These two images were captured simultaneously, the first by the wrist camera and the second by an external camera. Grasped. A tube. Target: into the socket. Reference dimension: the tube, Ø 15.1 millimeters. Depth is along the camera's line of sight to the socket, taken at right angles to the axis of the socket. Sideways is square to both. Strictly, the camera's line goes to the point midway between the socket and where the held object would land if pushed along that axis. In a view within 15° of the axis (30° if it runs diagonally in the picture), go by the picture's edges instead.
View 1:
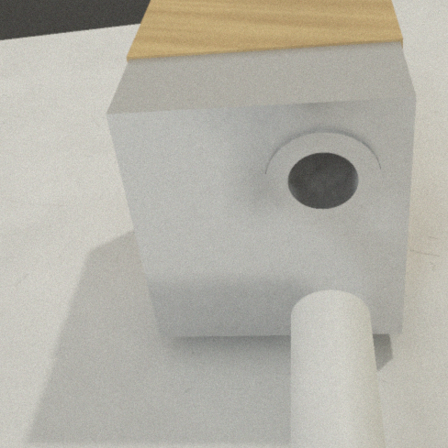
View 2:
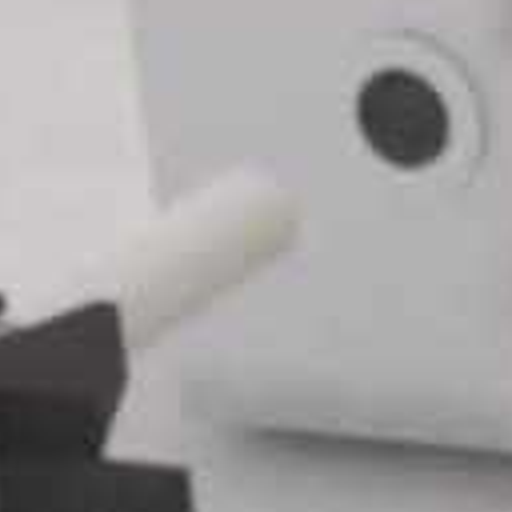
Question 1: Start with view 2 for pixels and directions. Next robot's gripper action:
It's lined up and straight, so slide it straight in.
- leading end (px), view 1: (330, 317)
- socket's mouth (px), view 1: (322, 181)
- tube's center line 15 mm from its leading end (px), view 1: (334, 381)
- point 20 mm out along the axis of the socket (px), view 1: (326, 234)
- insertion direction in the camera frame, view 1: [0.08, -0.60, 0.80]
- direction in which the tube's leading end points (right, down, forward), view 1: [0.08, -0.60, 0.80]
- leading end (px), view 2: (252, 216)
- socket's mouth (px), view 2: (403, 118)
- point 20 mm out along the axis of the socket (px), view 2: (338, 160)
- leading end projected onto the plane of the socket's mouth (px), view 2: (402, 118)
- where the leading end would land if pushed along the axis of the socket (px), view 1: (322, 181)
